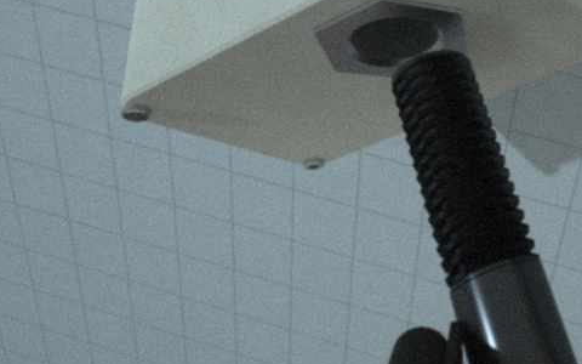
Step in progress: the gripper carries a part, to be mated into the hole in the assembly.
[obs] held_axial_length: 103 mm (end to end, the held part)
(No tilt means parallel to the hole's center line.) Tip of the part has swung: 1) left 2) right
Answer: 1
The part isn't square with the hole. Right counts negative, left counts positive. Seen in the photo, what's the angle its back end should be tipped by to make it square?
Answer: 10°
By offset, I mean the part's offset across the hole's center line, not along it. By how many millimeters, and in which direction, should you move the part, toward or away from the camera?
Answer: 3 mm toward the camera
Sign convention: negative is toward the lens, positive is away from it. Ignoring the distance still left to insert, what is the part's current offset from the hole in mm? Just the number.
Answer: 3
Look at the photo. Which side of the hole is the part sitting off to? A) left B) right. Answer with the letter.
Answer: B
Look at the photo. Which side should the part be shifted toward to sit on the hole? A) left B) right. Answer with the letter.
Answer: A
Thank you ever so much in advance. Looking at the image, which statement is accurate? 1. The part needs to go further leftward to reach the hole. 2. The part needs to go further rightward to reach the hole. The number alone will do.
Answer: 1
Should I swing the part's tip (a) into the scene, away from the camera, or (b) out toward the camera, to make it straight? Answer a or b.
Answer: b
